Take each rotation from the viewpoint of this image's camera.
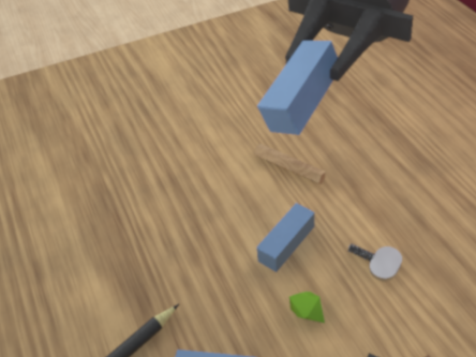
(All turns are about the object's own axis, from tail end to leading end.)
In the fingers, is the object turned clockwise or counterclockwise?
counterclockwise
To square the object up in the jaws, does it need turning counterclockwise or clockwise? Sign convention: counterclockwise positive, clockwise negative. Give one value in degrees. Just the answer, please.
-17.5
